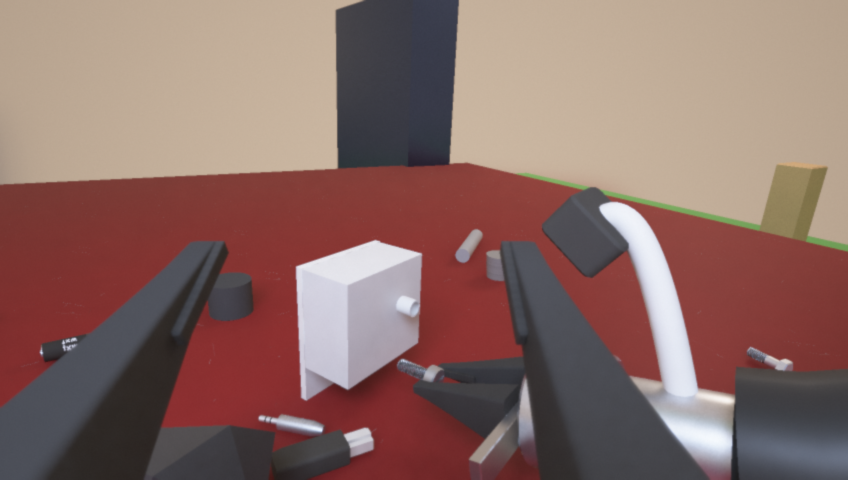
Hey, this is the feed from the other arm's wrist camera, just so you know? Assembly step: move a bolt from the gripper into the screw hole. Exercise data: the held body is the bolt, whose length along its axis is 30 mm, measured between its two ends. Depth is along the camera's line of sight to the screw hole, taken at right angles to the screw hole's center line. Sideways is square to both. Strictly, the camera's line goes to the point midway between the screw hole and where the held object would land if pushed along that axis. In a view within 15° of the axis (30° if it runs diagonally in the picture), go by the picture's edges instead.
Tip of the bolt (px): [400, 364]
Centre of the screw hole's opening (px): [414, 308]
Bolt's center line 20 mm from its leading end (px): [425, 374]
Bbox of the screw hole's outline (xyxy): [410, 302, 418, 315]
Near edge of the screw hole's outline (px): [411, 307]
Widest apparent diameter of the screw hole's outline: 14 px
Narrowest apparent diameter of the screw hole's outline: 7 px
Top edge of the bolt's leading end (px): [402, 358]
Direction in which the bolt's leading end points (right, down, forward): [-0.81, -0.19, 0.55]
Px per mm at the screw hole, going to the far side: 0.8
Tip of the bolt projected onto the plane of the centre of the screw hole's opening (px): [396, 362]
